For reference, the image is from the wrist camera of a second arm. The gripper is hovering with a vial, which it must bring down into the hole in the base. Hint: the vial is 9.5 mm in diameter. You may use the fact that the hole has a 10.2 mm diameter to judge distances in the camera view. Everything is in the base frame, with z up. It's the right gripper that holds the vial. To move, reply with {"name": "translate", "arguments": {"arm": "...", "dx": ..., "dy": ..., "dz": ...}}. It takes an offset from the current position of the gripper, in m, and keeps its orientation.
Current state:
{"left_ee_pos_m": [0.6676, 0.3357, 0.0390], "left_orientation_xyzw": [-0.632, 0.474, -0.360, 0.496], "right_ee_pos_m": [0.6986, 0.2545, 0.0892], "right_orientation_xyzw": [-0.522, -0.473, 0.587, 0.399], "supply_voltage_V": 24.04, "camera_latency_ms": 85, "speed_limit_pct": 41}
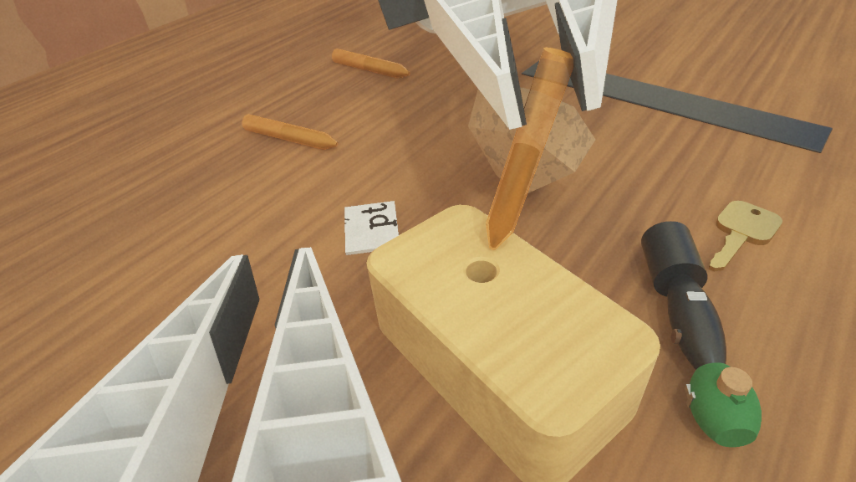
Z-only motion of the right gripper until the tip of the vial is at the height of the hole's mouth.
{"name": "translate", "arguments": {"arm": "right", "dx": 0.0000, "dy": 0.0000, "dz": -0.0009}}
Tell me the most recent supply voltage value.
24.04 V
